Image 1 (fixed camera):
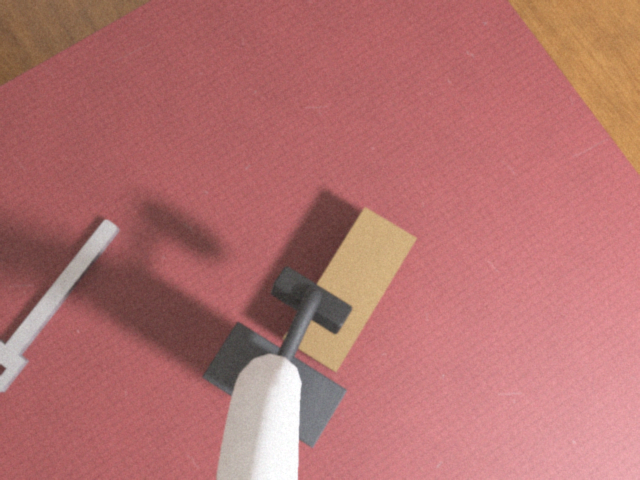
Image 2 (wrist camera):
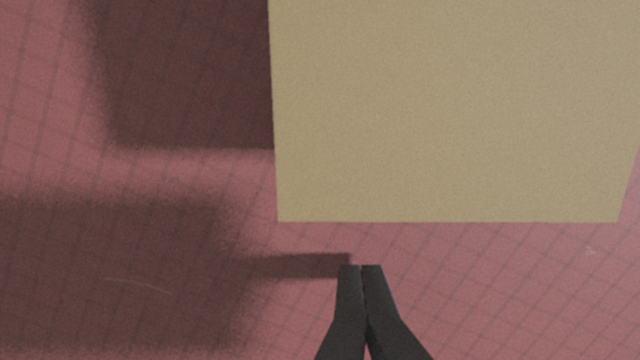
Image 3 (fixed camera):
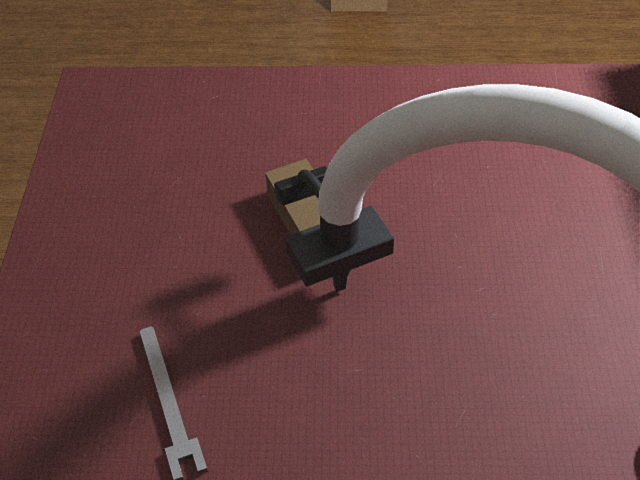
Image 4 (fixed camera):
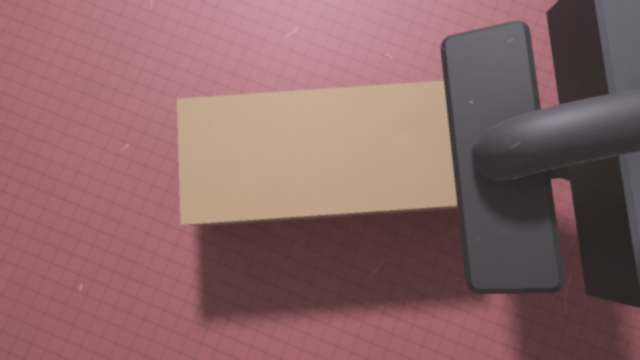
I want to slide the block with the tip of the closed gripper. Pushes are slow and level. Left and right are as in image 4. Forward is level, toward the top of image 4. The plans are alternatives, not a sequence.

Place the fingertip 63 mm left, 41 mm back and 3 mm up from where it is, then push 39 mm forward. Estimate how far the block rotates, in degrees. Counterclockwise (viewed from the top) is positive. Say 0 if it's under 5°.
19

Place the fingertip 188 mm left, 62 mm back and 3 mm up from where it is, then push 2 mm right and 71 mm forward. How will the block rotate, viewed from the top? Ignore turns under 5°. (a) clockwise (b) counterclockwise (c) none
a

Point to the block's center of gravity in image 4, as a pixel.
[339, 157]
